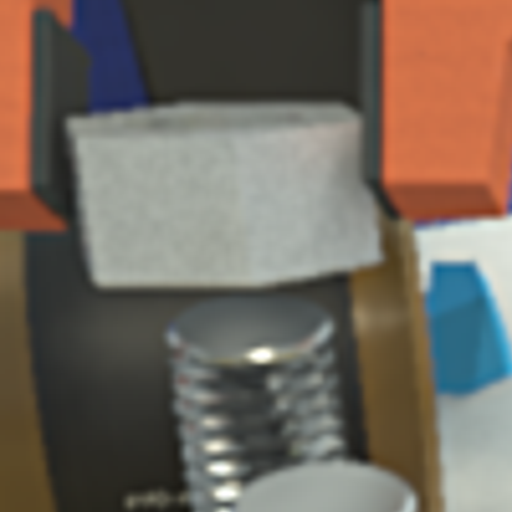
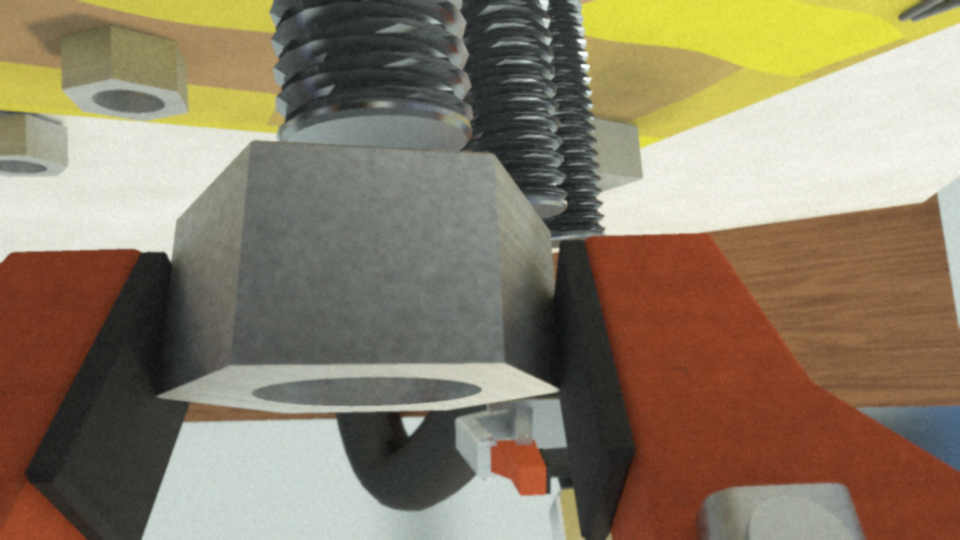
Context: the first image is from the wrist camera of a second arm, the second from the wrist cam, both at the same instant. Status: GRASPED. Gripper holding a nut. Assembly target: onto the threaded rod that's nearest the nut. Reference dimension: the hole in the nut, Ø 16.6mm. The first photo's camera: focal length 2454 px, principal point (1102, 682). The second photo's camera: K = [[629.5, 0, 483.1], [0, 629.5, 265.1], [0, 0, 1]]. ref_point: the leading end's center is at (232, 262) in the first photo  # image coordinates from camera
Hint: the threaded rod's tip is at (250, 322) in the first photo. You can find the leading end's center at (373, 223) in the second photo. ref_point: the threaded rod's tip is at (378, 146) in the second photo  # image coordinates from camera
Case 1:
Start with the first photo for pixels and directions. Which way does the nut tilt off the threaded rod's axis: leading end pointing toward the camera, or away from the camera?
Toward

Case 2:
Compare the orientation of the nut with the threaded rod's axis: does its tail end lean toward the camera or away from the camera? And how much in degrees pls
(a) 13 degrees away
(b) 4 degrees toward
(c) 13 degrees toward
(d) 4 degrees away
a
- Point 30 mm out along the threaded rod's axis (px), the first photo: (209, 21)
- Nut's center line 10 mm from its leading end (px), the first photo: (219, 158)
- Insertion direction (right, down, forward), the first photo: [-0.06, 0.85, 0.53]
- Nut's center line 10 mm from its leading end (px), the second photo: (371, 345)
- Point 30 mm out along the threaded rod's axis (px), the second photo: (405, 525)
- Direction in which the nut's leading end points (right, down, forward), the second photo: [-0.04, -0.95, 0.31]
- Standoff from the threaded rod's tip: 6 mm
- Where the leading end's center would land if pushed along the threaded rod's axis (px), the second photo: (368, 147)
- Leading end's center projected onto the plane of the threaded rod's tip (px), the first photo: (241, 322)

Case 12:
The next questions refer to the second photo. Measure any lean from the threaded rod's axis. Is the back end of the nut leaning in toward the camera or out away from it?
toward

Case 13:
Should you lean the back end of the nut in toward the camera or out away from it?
away

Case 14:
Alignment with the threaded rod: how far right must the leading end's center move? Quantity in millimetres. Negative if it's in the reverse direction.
1
